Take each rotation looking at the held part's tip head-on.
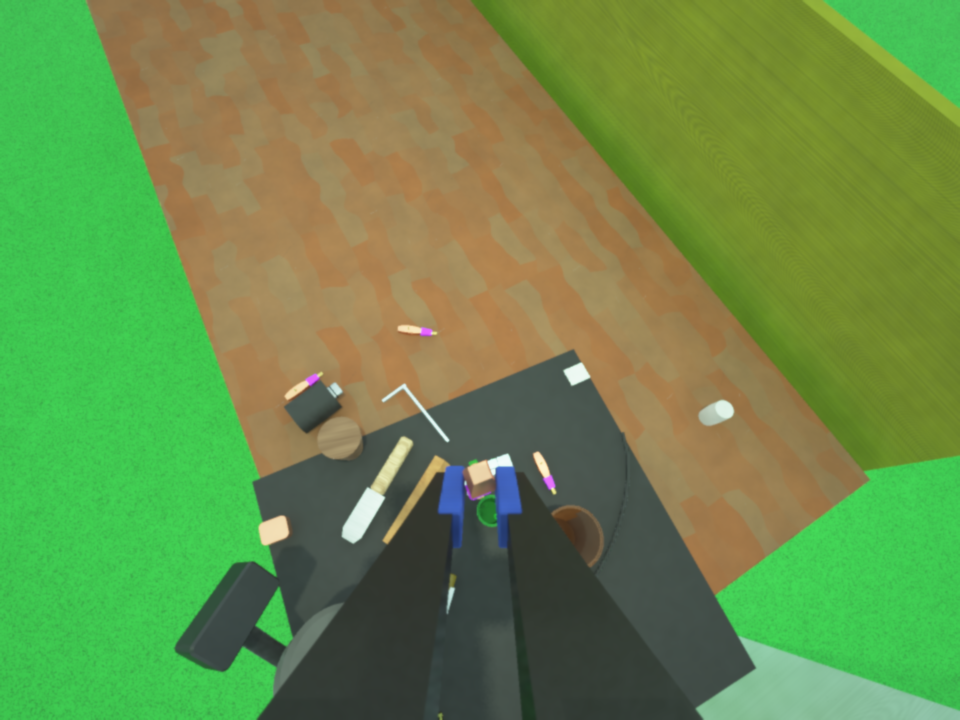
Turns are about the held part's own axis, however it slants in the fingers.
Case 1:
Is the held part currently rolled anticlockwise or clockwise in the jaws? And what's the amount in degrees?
21° clockwise
